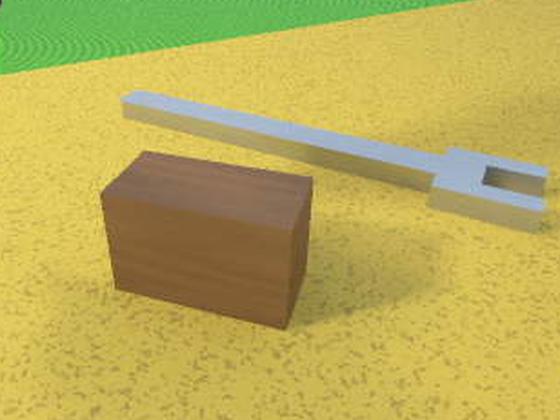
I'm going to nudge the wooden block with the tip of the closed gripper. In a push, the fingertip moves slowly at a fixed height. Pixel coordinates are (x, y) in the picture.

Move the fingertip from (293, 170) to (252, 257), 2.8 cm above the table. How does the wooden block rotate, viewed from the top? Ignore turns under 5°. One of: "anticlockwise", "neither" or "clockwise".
clockwise
